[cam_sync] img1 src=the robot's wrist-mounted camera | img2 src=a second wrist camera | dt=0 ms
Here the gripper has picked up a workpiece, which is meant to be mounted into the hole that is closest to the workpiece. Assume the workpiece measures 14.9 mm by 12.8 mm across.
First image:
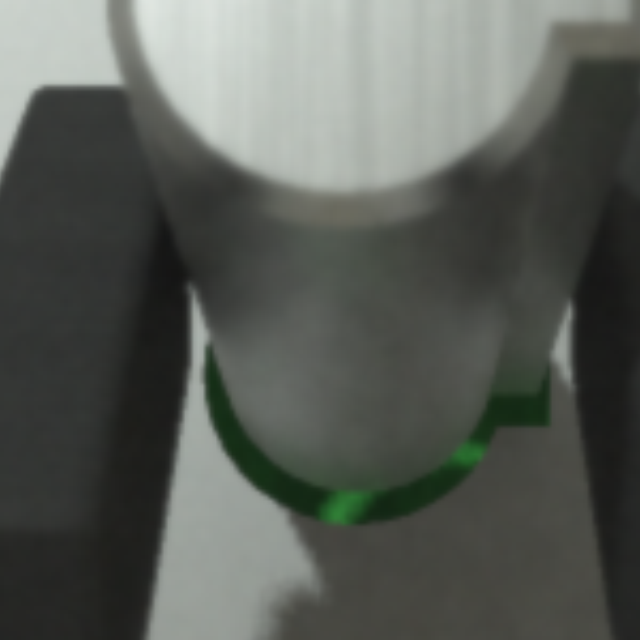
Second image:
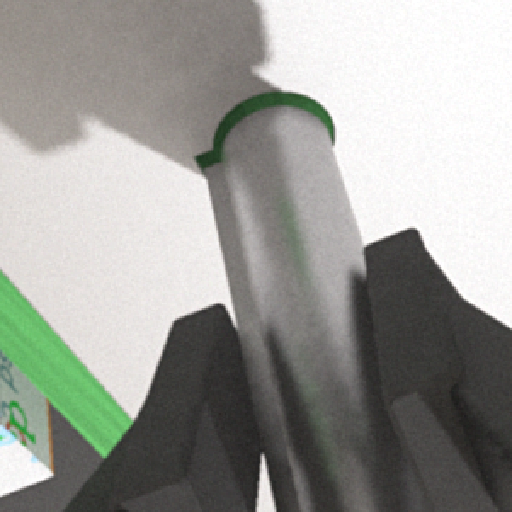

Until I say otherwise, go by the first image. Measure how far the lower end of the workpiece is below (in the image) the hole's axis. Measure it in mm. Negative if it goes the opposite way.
-0.6
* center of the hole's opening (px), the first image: (355, 373)
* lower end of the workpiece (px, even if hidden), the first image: (359, 361)
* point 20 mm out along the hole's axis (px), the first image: (353, 297)
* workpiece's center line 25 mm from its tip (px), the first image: (355, 262)
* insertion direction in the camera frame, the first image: [-0.06, 0.17, 0.98]
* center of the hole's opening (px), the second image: (275, 142)
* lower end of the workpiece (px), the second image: (275, 147)
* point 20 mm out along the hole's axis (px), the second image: (307, 263)
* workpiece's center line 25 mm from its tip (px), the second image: (317, 301)
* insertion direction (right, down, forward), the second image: [-0.23, -0.76, 0.61]
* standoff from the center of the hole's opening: 0.2 mm
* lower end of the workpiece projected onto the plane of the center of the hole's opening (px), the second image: (275, 146)
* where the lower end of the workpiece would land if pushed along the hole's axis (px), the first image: (359, 361)
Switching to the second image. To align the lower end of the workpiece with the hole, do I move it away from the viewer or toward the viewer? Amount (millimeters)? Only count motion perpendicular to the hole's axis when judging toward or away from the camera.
0.6 mm toward
